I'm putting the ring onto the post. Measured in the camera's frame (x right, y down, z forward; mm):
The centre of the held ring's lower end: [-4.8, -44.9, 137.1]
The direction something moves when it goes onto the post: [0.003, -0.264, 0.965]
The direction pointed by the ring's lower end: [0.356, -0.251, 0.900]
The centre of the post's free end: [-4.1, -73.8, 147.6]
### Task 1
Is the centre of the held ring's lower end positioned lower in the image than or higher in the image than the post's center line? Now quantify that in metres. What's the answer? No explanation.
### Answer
0.0251 m lower
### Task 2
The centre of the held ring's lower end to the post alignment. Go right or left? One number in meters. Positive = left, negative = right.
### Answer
-0.0007
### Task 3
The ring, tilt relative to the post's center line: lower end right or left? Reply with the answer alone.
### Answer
right
